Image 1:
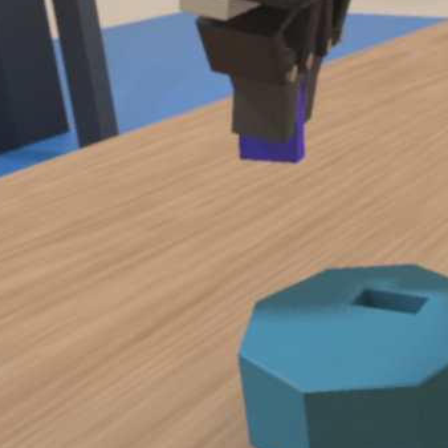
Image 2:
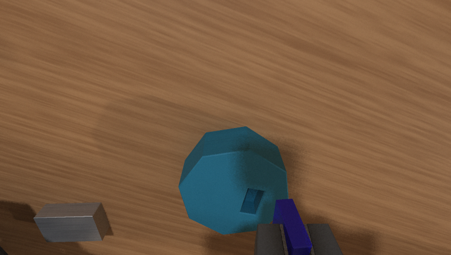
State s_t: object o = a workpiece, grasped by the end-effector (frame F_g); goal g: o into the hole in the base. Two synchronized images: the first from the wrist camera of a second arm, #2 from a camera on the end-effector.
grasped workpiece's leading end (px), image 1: (272,159)
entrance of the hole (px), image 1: (389,299)
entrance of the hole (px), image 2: (251,202)
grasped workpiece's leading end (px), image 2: (281,212)
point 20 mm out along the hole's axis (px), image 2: (254,226)
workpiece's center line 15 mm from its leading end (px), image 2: (292,242)
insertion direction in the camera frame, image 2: [0.00, -0.46, 0.89]
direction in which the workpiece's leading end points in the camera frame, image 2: [-0.10, -0.52, 0.85]
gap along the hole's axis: 42 mm
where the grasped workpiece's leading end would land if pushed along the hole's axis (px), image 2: (267,159)
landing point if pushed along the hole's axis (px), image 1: (286,284)
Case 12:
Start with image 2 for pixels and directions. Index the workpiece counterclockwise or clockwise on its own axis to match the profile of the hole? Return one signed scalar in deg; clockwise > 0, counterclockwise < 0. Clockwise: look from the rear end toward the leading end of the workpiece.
13
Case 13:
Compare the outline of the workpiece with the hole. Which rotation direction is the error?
Counterclockwise
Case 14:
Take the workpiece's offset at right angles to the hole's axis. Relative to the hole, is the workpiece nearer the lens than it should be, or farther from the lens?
Nearer
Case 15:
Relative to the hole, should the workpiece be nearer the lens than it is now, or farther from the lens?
Farther
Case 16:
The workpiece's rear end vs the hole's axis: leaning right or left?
right
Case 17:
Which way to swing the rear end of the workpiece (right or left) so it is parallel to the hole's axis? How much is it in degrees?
5° left
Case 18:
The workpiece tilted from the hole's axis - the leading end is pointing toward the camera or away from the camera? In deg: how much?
5° toward
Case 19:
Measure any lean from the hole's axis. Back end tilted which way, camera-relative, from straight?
Away from the camera.
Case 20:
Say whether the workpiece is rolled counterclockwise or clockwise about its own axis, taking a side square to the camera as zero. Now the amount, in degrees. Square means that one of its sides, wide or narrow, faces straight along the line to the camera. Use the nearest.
20° clockwise
